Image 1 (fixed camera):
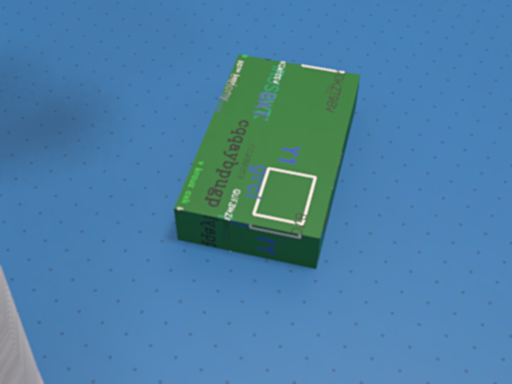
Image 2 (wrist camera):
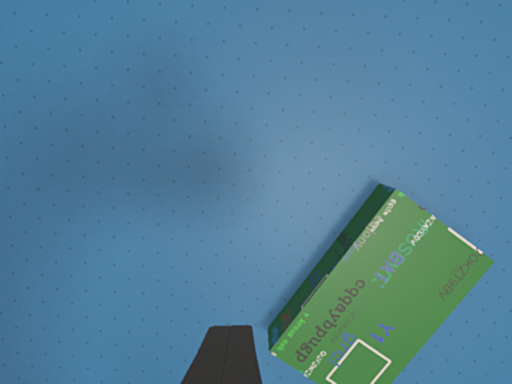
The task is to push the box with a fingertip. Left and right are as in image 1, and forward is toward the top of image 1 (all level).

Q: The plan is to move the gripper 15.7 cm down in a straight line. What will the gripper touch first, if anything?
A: The table
